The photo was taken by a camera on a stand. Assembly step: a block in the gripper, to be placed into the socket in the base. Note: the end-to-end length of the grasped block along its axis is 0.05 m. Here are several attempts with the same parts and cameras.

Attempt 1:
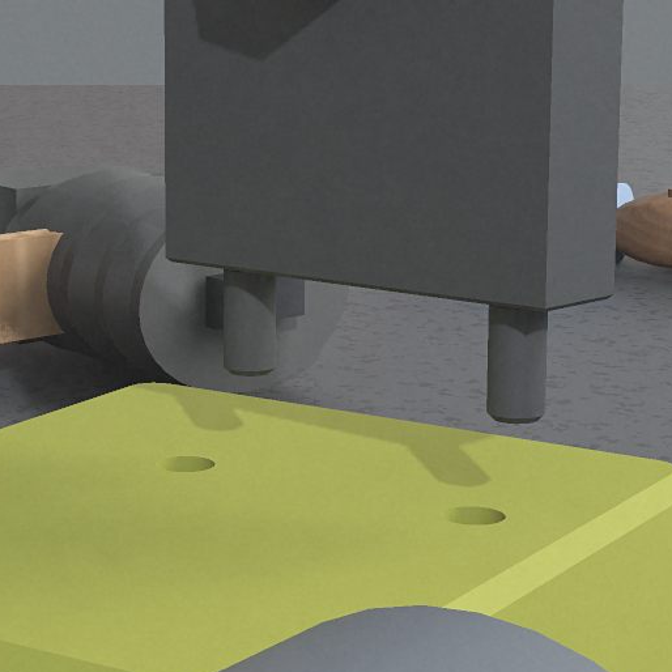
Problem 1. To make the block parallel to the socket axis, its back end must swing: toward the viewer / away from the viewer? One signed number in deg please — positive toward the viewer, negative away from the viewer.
2

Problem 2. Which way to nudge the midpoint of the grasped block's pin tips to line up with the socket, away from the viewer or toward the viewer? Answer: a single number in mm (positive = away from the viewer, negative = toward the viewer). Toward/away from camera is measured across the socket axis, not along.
1.8

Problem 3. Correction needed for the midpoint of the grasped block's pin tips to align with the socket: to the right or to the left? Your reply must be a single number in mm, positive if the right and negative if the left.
-4.7

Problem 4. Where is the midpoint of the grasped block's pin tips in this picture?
(375, 394)

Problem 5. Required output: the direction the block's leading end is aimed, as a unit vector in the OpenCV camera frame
[0.00, 0.98, 0.18]

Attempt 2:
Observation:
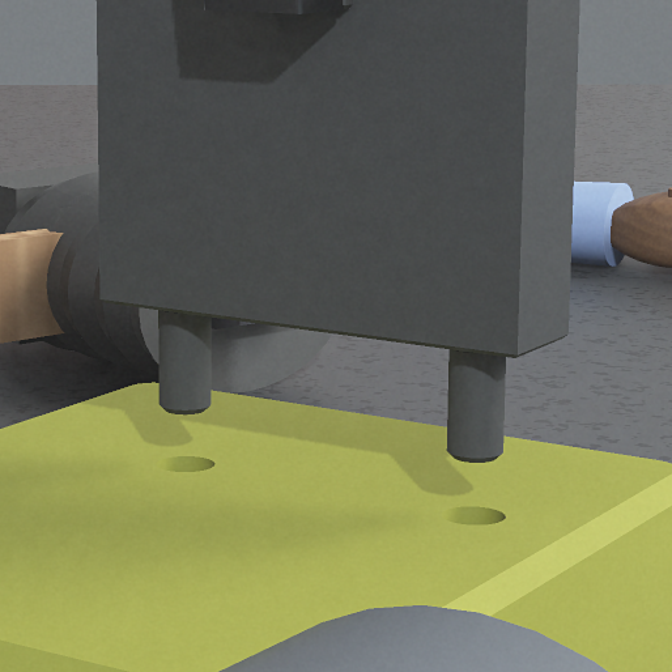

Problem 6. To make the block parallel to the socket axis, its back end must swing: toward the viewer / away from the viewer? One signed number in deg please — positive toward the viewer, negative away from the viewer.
0

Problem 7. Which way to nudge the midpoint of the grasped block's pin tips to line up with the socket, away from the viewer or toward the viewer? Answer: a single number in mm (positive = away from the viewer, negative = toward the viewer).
0.0

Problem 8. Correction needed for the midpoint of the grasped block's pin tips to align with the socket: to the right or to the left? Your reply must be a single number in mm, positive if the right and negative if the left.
0.0

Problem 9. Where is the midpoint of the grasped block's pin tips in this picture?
(324, 432)

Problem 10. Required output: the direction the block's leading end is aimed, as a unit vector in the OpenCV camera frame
[0.00, 0.98, 0.22]

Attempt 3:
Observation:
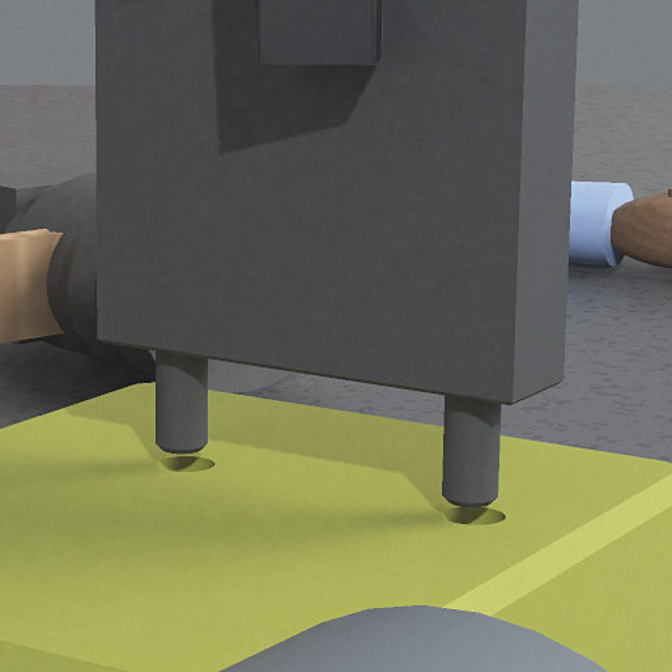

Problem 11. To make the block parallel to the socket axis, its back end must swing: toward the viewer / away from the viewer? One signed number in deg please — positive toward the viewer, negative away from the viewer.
0

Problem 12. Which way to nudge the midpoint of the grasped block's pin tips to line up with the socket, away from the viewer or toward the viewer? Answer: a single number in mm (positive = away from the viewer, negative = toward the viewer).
0.1

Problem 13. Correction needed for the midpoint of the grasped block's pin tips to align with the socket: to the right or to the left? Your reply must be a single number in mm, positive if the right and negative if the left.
0.4

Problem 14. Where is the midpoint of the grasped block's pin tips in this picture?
(319, 474)

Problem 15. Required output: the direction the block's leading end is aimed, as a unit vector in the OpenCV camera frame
[0.00, 0.98, 0.22]

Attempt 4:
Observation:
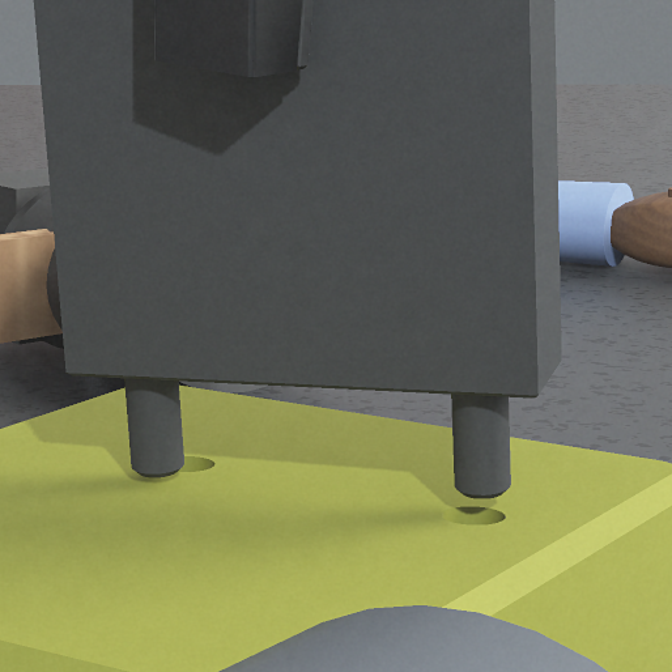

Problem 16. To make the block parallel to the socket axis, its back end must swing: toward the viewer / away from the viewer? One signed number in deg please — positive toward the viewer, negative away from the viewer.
-5

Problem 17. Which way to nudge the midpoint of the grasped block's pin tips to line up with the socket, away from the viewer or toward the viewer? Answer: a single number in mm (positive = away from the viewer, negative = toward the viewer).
2.6

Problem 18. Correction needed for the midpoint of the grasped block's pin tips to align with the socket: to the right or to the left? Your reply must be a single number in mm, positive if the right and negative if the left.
0.7

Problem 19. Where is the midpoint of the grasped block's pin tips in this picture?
(316, 480)

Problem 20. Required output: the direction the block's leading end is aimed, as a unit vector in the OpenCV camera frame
[0.07, 0.95, 0.29]

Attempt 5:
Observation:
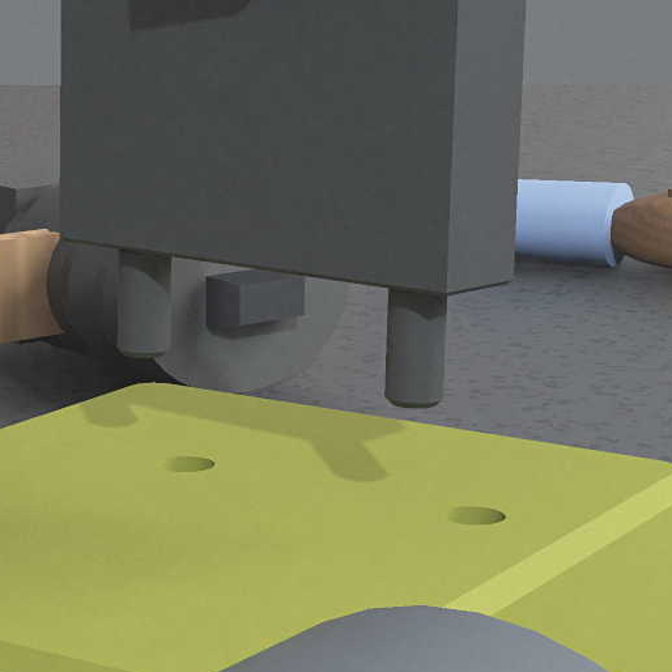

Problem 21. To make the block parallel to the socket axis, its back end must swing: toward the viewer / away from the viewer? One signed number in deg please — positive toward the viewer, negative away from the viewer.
2

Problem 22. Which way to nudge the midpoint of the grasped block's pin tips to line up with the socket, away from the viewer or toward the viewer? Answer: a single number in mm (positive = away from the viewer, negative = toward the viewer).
3.7

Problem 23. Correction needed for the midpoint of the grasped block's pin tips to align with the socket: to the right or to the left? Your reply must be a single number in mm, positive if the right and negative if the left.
4.8

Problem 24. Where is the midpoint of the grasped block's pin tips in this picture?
(272, 377)

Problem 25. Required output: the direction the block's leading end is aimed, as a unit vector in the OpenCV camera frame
[-0.02, 0.98, 0.19]

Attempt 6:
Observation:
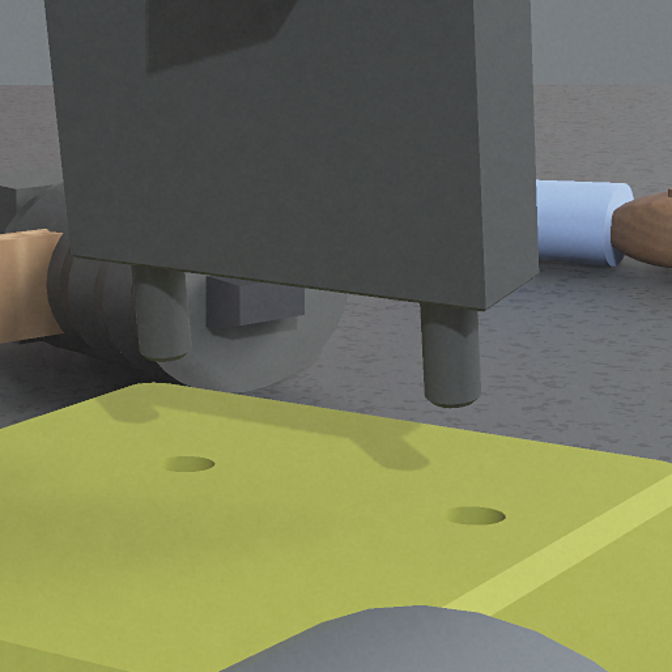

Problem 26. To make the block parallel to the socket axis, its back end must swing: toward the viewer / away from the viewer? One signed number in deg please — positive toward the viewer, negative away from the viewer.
-8

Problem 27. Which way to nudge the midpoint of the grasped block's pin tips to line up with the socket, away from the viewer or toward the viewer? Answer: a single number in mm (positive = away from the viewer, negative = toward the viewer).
-1.1

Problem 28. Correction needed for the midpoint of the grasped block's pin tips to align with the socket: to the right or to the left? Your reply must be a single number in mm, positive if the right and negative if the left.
1.9

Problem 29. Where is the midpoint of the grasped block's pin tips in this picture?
(303, 376)

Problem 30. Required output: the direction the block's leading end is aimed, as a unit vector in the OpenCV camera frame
[0.08, 0.94, 0.34]

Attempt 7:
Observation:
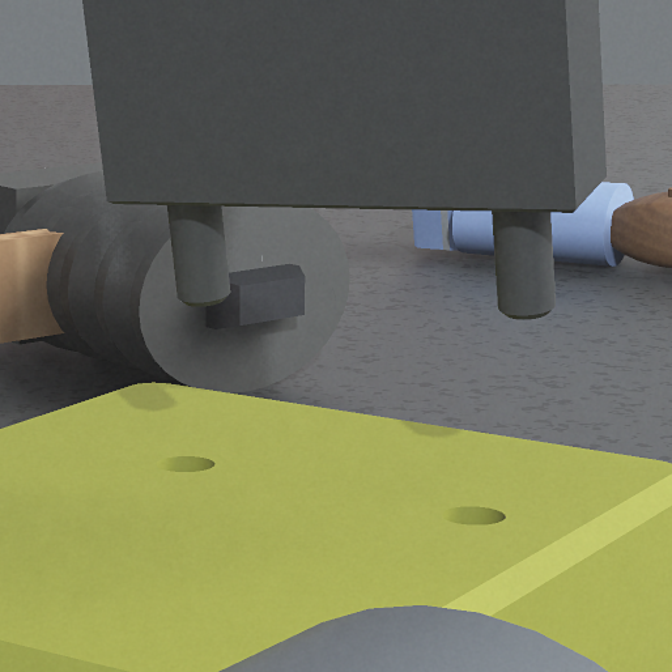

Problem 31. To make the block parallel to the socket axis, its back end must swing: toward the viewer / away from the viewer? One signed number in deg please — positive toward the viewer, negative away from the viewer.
-7

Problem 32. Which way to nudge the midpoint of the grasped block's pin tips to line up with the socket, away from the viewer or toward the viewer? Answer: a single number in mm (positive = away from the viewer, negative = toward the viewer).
1.5

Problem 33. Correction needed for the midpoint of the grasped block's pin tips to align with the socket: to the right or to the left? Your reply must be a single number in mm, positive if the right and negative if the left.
-3.2

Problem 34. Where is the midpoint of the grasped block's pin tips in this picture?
(360, 306)

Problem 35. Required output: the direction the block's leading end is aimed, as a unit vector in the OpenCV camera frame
[0.10, 0.94, 0.33]
